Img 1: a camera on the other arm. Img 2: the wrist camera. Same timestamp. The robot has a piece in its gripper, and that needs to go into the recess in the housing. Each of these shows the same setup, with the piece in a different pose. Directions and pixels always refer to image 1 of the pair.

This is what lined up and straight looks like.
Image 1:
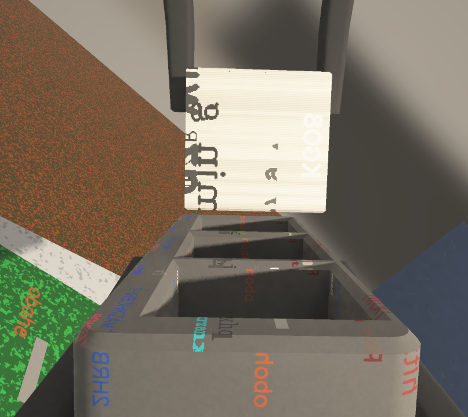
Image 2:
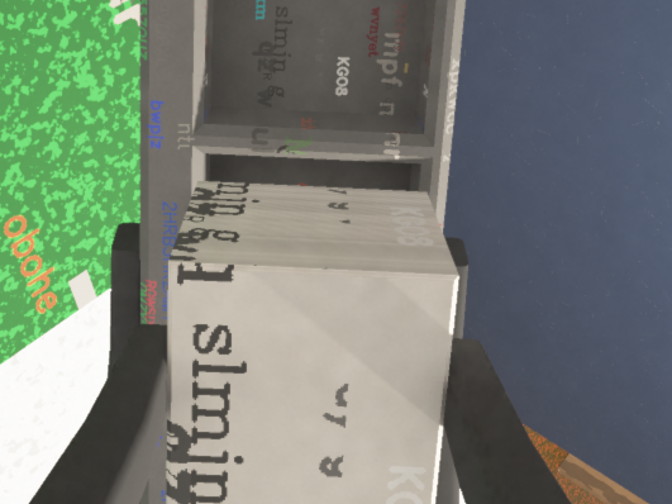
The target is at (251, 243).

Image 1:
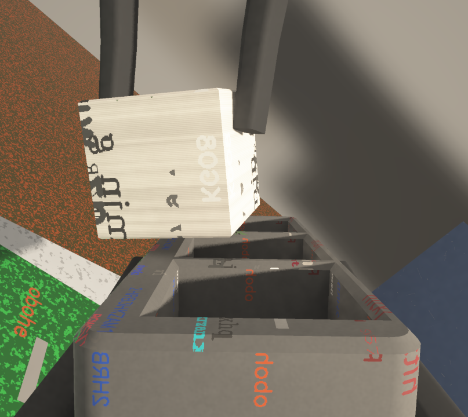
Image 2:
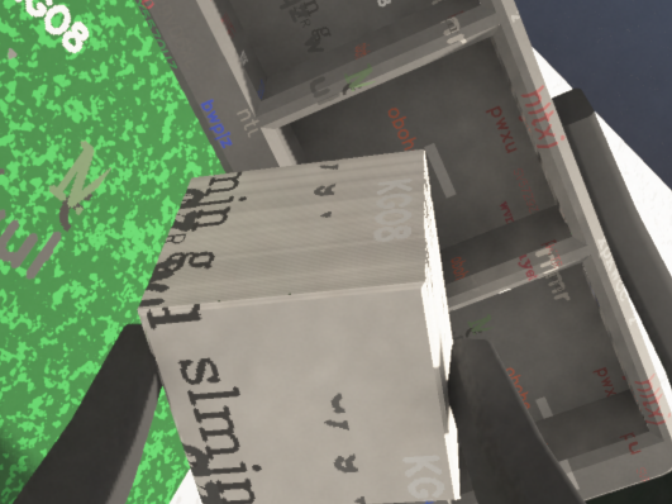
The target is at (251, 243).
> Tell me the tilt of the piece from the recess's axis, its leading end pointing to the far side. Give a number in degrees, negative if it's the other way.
5
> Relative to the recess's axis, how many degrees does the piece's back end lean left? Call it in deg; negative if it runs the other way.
6
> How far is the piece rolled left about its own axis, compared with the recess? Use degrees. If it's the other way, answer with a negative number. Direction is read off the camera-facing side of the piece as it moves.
15
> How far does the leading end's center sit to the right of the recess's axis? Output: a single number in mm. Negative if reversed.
-23
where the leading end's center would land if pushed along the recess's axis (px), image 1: (187, 243)

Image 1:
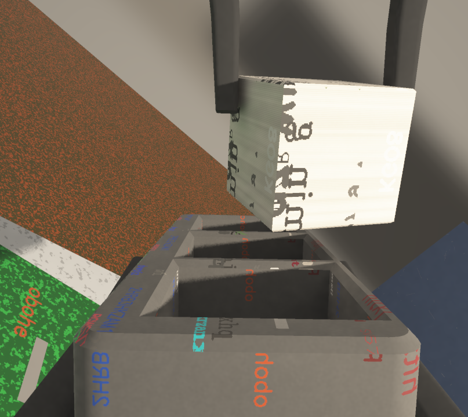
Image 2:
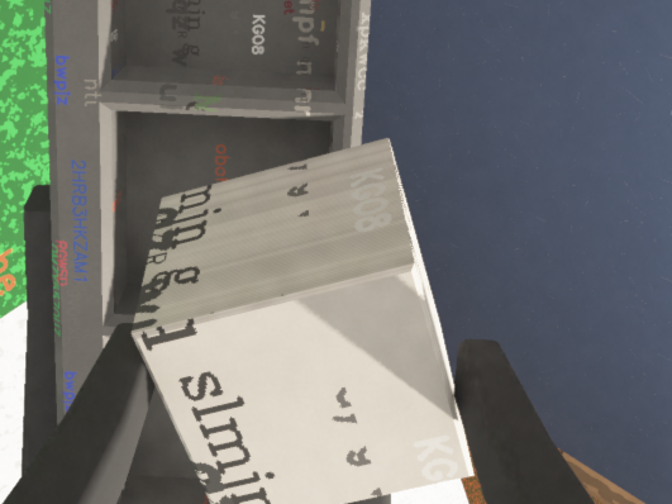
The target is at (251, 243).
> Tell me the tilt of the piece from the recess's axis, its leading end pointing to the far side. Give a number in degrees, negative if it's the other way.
11
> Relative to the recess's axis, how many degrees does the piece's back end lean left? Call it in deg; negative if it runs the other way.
-3
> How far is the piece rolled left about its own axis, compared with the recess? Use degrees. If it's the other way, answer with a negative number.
-19
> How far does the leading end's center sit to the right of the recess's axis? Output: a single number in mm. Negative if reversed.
18
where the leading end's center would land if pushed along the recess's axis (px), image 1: (302, 245)

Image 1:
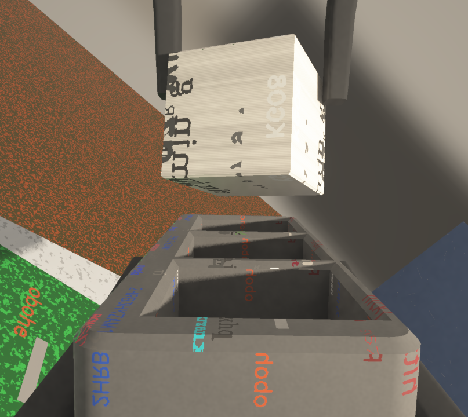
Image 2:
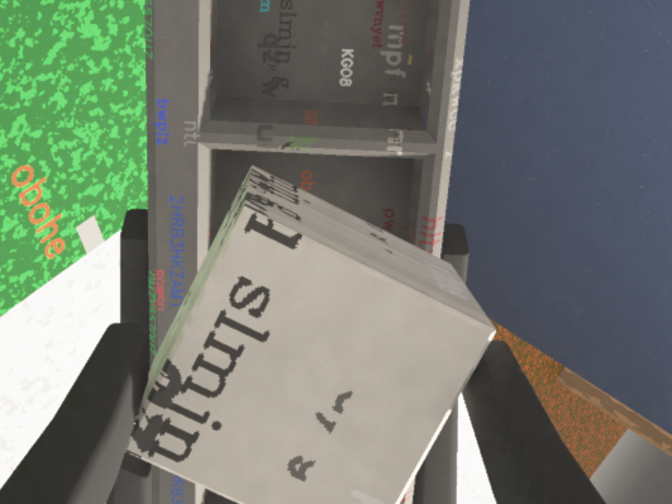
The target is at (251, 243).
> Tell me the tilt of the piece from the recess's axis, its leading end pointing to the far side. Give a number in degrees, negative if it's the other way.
-13
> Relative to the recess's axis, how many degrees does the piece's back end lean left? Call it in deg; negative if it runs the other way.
-1
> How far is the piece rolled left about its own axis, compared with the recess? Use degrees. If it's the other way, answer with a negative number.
24
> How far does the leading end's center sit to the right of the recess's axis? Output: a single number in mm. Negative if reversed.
-2
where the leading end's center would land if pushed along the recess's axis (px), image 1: (246, 244)

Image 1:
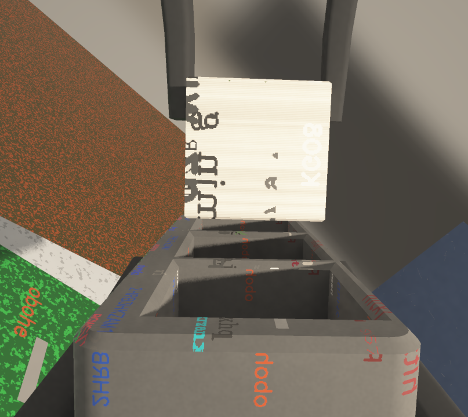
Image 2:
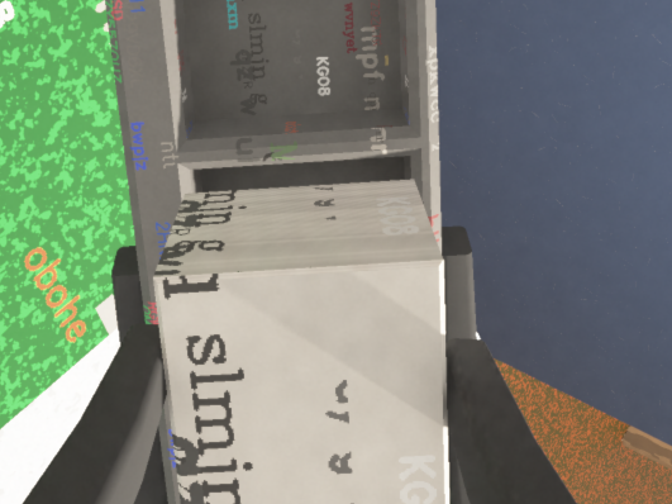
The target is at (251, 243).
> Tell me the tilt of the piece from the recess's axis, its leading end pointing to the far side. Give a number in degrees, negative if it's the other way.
0
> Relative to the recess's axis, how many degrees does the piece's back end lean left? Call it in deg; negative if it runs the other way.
0
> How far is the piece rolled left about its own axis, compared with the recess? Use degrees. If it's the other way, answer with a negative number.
0
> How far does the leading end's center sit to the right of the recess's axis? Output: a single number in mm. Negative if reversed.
0
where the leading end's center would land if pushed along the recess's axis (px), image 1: (251, 243)
